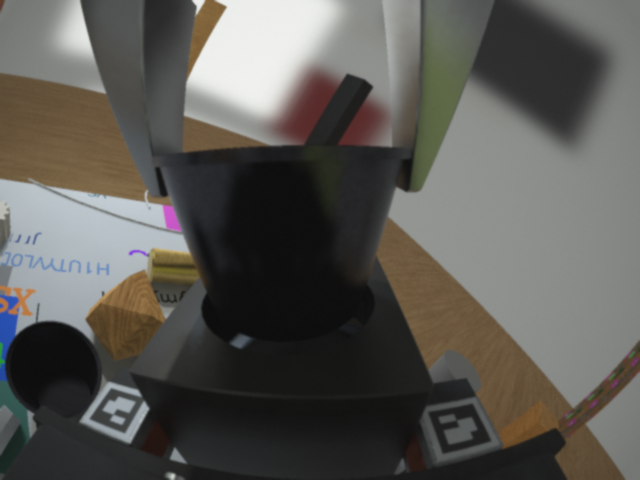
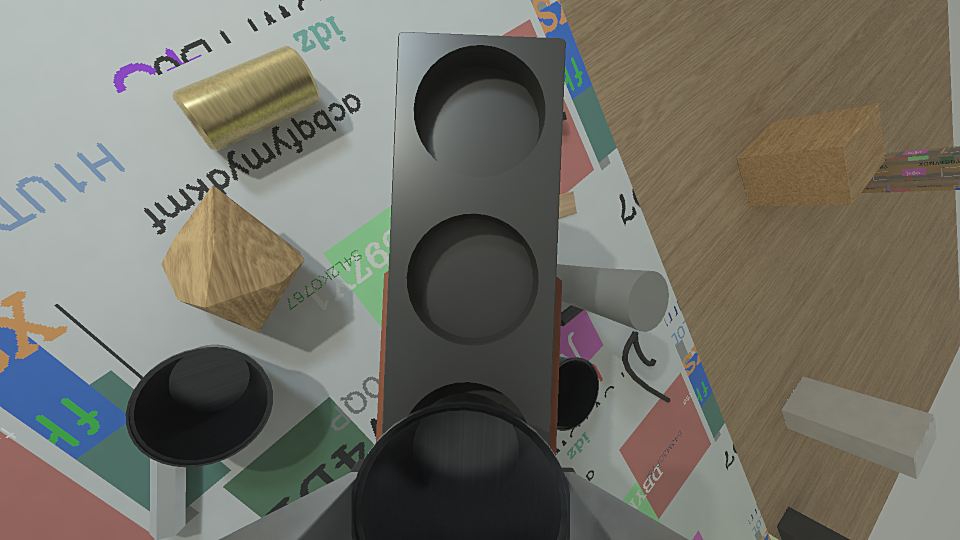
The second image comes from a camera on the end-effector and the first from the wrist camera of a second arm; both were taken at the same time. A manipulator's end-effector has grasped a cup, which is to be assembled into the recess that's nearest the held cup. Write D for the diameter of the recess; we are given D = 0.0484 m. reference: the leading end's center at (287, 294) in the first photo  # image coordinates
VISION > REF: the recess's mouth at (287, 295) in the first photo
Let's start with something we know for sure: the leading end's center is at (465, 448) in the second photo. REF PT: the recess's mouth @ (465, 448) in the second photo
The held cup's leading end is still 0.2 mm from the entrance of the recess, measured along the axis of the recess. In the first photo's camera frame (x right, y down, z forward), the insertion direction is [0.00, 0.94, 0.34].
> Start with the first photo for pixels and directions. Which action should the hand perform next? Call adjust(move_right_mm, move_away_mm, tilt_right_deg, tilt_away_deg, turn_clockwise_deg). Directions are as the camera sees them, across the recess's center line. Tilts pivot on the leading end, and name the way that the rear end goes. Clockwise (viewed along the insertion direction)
adjust(0.0, 0.0, 0, 0, 0)
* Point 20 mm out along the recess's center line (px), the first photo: (283, 226)
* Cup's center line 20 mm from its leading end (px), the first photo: (283, 225)
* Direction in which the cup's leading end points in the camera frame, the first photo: [0.00, 0.94, 0.34]
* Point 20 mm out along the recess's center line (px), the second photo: (463, 476)
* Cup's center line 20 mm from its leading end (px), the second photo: (463, 476)
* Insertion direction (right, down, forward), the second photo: [0.00, 0.00, 1.00]
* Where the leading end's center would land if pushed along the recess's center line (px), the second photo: (465, 448)
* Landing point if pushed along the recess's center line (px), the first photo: (287, 295)
